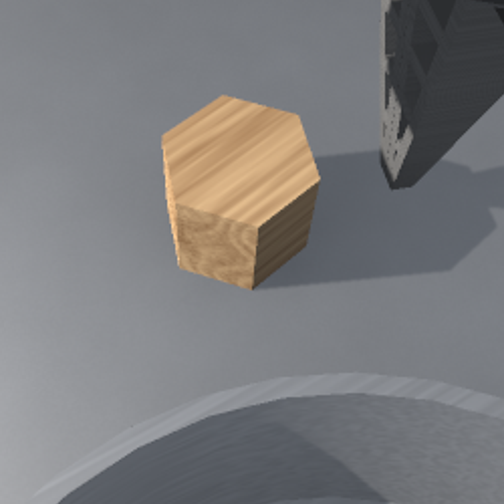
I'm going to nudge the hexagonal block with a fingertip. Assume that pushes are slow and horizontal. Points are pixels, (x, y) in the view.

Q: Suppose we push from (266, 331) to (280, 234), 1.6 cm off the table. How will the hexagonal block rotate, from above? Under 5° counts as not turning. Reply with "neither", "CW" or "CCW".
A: CCW
